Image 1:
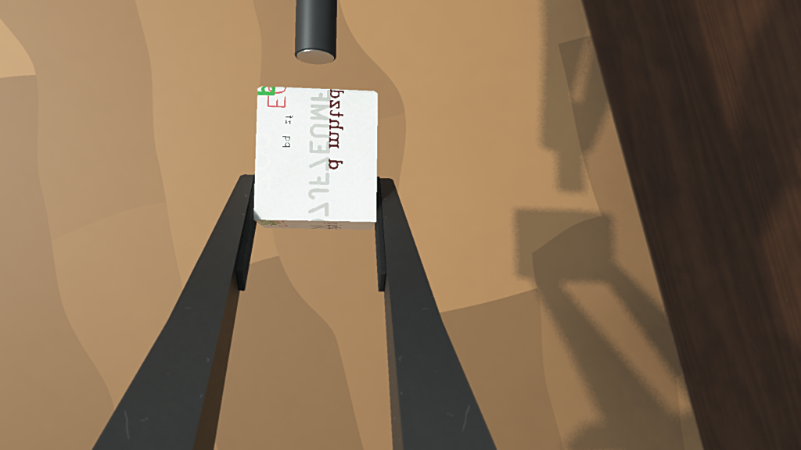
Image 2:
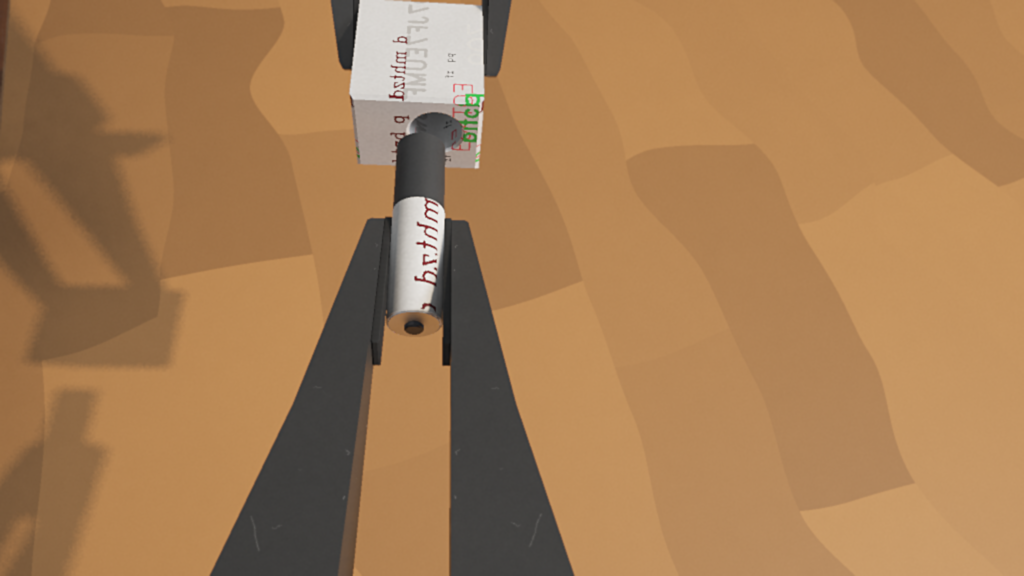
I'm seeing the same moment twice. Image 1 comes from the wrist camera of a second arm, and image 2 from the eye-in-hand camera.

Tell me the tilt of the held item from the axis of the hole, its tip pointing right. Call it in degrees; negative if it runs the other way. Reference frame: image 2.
0
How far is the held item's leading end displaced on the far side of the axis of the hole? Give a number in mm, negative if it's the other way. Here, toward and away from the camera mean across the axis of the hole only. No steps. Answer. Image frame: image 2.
-5.1
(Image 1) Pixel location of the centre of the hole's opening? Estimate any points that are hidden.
(303, 99)
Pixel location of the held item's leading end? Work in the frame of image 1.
(315, 57)
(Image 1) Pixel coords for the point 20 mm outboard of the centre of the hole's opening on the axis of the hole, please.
(305, 26)
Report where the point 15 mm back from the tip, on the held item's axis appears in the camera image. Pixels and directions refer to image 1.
(316, 1)
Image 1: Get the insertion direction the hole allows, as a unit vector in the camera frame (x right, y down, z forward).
[-0.01, 1.00, -0.10]
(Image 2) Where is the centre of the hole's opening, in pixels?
(435, 133)
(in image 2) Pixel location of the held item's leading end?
(421, 148)
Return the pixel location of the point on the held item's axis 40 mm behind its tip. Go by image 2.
(414, 306)
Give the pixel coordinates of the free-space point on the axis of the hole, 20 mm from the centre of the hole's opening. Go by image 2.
(433, 201)
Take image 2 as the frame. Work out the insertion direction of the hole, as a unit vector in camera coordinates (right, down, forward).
[-0.03, -0.84, 0.54]
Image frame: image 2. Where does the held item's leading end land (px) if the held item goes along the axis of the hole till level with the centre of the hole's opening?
(422, 116)
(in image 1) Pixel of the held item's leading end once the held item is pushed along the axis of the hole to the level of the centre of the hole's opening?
(314, 93)
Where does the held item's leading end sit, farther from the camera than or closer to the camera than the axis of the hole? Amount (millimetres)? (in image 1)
closer, 5.3 mm
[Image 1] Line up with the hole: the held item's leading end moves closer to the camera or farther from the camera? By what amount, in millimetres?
farther, 5.3 mm
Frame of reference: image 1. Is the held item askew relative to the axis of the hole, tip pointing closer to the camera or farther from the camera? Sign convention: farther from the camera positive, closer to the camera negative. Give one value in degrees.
0
